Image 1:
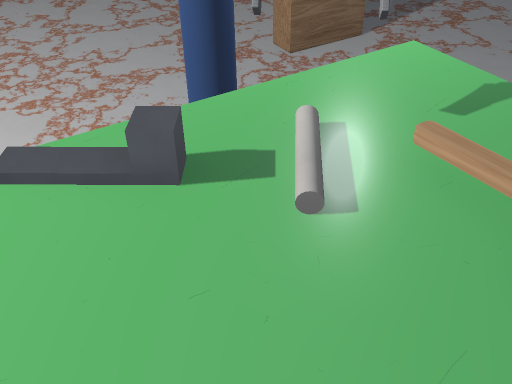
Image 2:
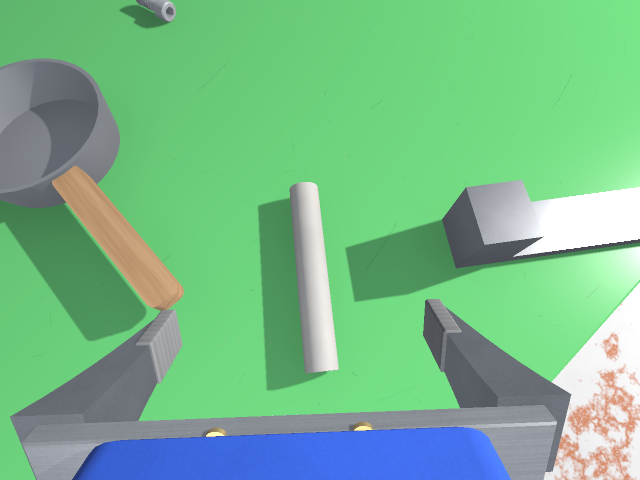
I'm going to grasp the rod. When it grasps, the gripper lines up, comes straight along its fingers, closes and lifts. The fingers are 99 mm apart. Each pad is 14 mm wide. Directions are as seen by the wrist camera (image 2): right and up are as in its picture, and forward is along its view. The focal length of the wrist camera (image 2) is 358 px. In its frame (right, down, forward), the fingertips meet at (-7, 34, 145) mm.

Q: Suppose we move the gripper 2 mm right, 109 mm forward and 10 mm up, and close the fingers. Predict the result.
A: It's held firmly, and lifts cleanly.

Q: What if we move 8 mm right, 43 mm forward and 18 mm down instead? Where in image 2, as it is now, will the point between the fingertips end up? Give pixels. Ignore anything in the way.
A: (320, 338)

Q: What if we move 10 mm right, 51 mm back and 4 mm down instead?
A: (328, 382)

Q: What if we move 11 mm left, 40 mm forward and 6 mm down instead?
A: (283, 316)

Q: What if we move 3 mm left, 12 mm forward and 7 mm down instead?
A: (296, 332)
